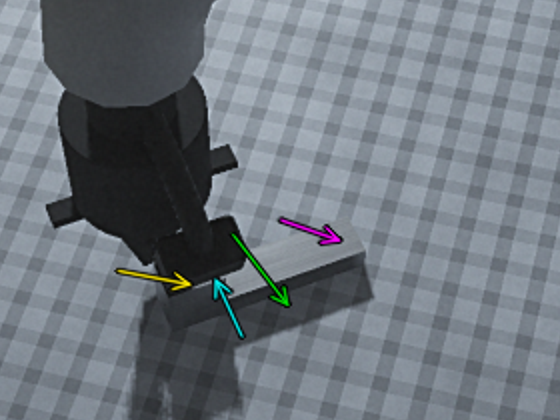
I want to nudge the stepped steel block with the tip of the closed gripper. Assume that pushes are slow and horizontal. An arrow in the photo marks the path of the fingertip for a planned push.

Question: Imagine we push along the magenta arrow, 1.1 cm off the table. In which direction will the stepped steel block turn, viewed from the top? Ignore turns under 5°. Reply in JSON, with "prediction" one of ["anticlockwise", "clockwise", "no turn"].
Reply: {"prediction": "clockwise"}
